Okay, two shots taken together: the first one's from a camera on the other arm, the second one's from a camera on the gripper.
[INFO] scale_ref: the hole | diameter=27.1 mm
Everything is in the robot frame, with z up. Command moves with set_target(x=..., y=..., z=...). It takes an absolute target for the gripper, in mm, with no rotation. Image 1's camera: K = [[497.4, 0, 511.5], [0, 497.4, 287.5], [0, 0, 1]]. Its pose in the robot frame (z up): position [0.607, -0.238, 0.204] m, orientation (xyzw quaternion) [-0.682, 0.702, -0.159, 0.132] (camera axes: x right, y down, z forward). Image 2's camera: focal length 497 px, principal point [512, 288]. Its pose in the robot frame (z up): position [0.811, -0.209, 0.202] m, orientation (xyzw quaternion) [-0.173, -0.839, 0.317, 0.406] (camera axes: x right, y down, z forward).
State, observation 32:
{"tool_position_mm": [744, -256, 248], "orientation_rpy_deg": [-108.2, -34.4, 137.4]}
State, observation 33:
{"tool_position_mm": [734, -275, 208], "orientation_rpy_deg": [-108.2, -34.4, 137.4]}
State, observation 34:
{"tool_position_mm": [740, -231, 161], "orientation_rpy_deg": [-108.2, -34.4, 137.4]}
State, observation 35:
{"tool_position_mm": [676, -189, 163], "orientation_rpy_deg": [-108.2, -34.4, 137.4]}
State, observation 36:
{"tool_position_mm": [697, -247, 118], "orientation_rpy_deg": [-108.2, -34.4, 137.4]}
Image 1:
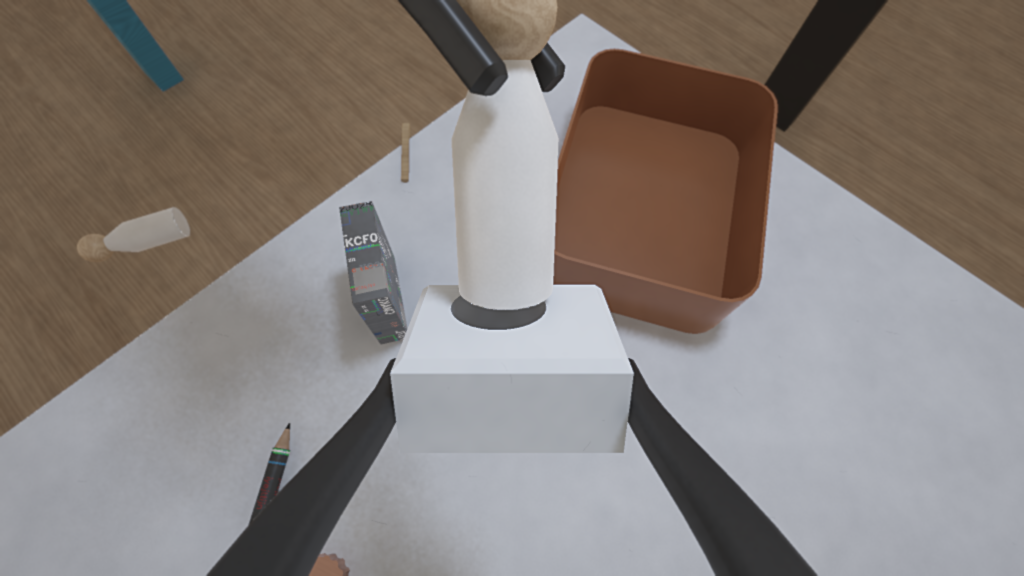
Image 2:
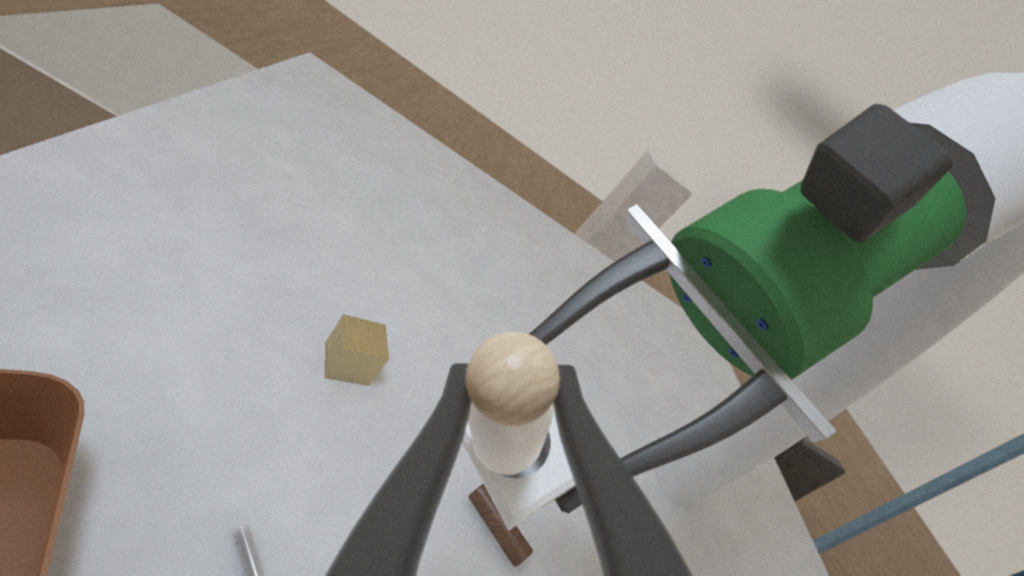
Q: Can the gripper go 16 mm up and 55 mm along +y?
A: set_target(x=697, y=-192, z=134)
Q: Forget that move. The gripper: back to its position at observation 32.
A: set_target(x=744, y=-256, z=248)
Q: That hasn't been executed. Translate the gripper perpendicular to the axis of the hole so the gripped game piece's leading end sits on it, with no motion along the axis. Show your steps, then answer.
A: Now at [697, -247, 118]
Move by [-2, 2, 2]
x: 697 - 2 = 695
y: -247 + 2 = -245
z: 118 + 2 = 120
Final answer: set_target(x=695, y=-245, z=120)
